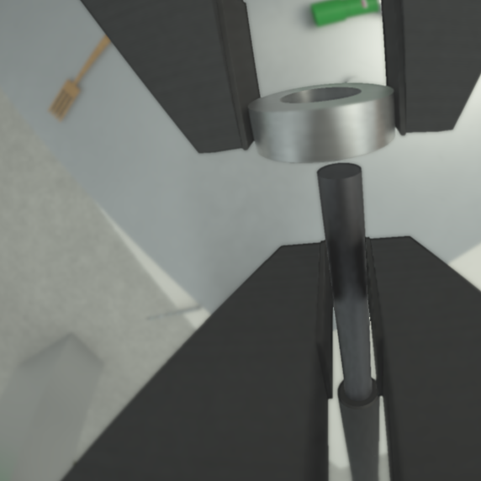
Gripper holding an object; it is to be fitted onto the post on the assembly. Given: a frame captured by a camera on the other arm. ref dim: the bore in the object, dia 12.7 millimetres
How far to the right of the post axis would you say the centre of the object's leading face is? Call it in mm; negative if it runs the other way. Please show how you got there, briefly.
Leading end at (325, 139), post at (339, 170)
Gap along the axis ≈ 5.4 mm
Pushed straight on, it lands at (328, 169)
Its miss has a component of 10.2 px left
Scale that way ≈ 6.02 px/mm
Offset = 10.2 / 6.02 = 1.7 mm
Answer: -1.7

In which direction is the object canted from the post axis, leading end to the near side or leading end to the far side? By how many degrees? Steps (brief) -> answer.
If it were straight, the object would be seen about 74° from end-on
It's seen about 73° from end-on
Its tail end leans 74 - 73 = 1° to the near side, so its leading end points to the far side
Answer: far side, 1°

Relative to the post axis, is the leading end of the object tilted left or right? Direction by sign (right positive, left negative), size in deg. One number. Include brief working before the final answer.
Leading end at (325, 139)
10 mm back along its center line: (318, 78)
If it were straight, that would be at (318, 78)
The difference has a component of 0.3 px left
At about 6.6 px/mm, that's 0.3 / 6.6 = 0.0 mm
Its tail end leans asin(0.0 / 10) = 0° that way
Answer: 0

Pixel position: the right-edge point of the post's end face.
(361, 168)

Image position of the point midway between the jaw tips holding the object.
(324, 128)

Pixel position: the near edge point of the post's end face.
(340, 179)

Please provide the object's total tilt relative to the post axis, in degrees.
0°
